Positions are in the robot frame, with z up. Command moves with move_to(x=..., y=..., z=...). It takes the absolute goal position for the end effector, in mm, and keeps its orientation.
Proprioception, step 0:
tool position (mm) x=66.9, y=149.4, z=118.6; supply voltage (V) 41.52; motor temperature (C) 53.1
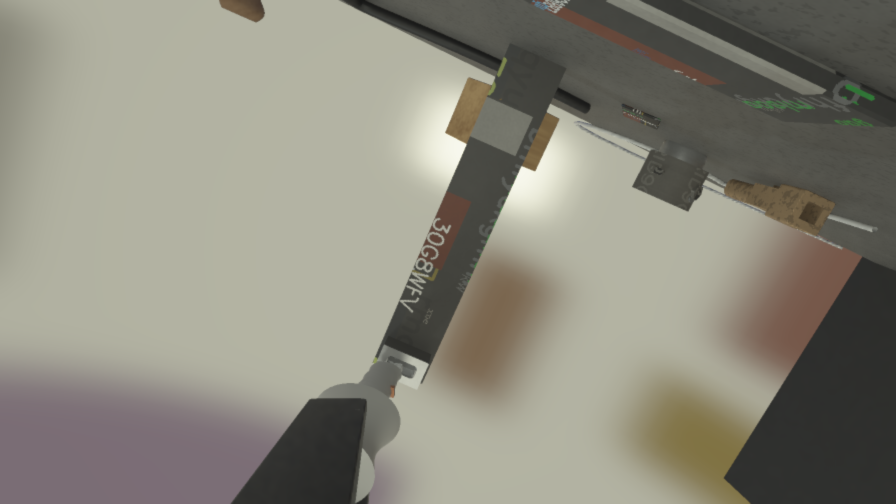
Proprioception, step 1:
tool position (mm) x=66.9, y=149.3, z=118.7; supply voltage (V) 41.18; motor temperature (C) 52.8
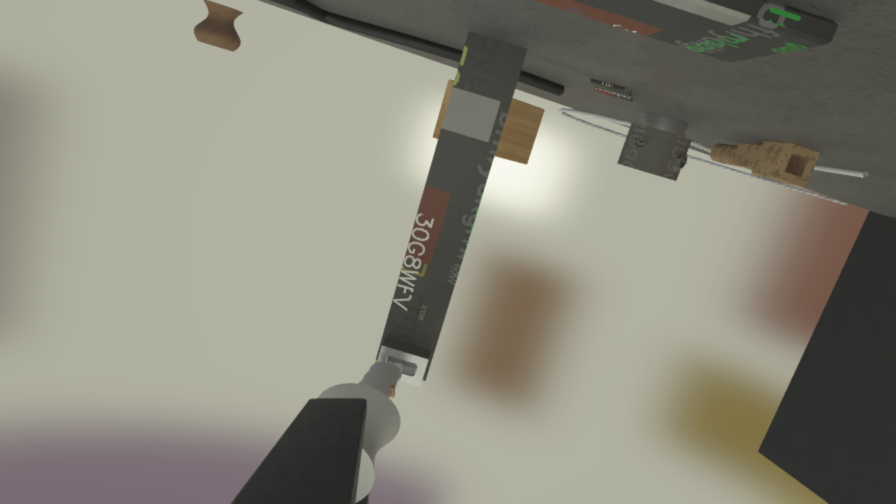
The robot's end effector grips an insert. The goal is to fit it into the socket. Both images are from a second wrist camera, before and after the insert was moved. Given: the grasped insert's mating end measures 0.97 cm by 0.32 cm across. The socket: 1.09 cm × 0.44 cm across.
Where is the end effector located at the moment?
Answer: x=66.9, y=149.3, z=118.7

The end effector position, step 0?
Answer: x=66.9, y=149.4, z=118.6
